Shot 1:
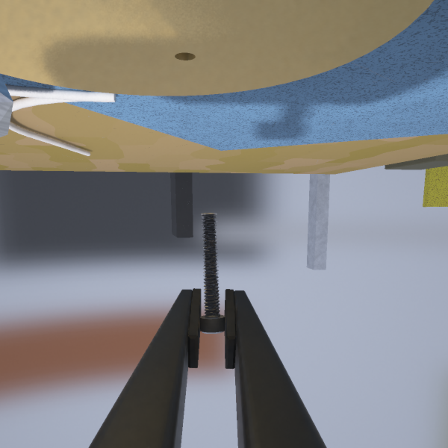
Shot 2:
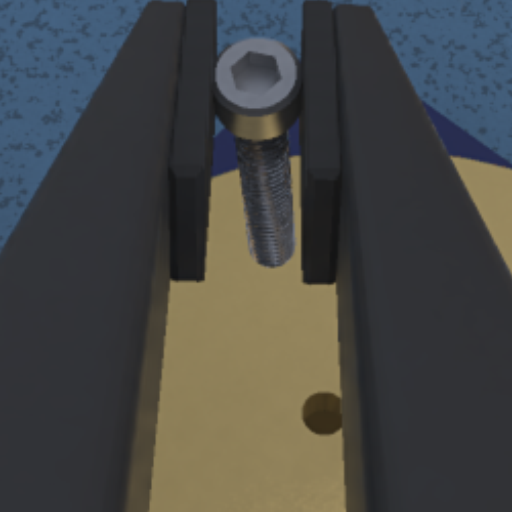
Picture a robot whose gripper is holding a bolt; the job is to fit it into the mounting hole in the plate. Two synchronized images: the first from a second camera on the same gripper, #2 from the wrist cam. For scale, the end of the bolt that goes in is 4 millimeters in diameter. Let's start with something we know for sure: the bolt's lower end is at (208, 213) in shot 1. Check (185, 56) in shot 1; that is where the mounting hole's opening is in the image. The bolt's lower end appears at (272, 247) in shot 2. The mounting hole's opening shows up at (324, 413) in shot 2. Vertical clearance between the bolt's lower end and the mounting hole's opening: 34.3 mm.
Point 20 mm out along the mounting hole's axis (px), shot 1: (187, 150)
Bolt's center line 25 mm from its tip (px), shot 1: (212, 316)
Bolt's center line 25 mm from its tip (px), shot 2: (258, 100)
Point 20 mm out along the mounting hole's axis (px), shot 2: (327, 327)
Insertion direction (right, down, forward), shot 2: [0.01, 0.62, 0.78]
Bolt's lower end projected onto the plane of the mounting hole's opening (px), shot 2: (276, 408)
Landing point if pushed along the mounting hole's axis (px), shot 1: (207, 57)

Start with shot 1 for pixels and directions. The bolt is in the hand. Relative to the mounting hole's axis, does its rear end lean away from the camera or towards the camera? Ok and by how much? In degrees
Towards, 5°

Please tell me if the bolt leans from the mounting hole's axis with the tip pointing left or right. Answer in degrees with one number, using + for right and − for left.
-1

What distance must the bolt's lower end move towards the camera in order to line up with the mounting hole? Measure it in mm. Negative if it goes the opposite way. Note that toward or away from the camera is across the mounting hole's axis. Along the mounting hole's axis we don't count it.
+0.3
